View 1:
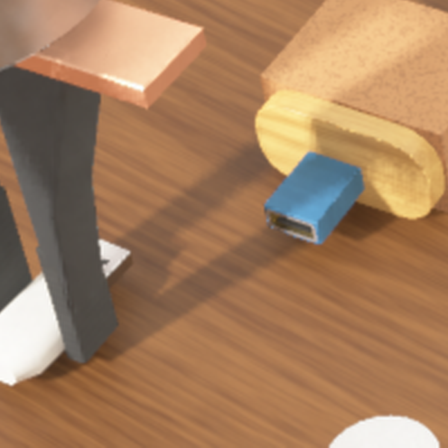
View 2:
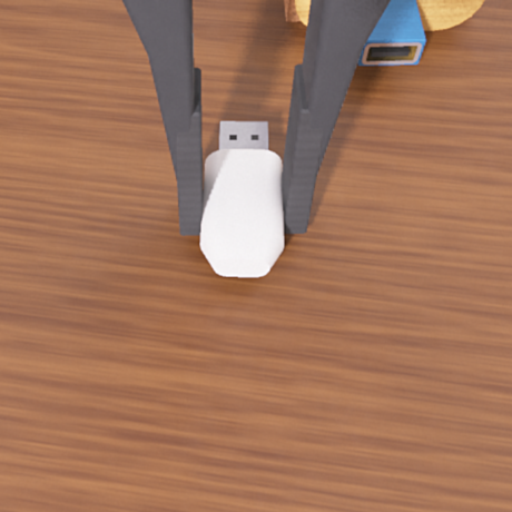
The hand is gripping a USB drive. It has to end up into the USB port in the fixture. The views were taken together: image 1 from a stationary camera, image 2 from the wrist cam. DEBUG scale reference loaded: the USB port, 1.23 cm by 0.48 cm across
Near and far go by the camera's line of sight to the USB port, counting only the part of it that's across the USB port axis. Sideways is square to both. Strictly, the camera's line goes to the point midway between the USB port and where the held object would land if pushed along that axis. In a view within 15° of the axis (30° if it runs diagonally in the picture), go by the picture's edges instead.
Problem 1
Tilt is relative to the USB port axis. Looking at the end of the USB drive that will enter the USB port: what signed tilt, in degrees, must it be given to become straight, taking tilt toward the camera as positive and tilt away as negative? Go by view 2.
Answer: 2°

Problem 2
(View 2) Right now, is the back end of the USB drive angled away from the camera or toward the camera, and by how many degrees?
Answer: Toward the camera, 2 degrees

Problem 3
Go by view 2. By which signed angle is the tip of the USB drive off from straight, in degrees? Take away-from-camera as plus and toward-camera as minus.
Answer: +2°

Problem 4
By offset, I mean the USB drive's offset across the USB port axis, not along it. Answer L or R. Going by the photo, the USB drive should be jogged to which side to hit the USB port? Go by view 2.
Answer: R

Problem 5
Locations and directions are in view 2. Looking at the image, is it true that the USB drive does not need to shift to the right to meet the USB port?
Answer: No

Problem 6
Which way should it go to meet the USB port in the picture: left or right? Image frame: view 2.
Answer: Right

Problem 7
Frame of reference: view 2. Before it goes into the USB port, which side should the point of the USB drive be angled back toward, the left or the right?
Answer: It should be angled back toward the left.

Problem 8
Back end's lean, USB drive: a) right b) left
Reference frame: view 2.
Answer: b

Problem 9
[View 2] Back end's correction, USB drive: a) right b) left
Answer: a
